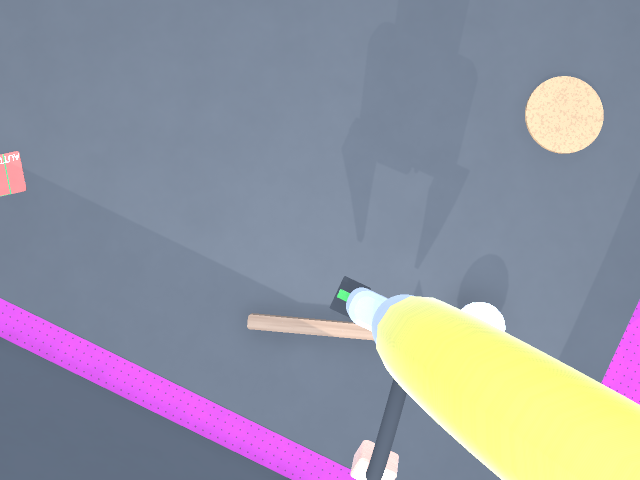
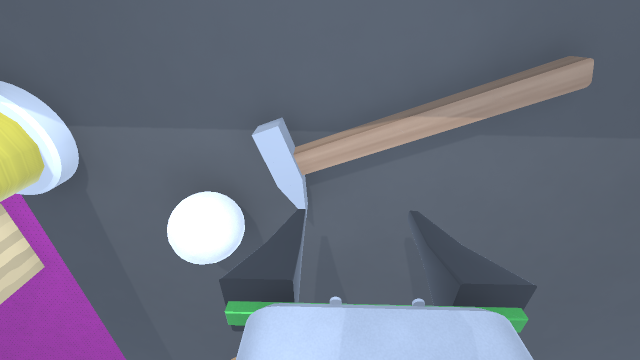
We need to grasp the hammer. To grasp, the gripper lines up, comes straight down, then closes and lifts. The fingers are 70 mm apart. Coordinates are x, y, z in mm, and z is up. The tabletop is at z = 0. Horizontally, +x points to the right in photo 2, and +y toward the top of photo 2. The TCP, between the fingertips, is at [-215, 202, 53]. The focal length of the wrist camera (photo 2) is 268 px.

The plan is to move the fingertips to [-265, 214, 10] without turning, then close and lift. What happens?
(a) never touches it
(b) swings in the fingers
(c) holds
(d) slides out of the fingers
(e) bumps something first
c

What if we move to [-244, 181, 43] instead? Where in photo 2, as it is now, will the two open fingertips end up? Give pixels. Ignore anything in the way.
[269, 227] and [361, 229]
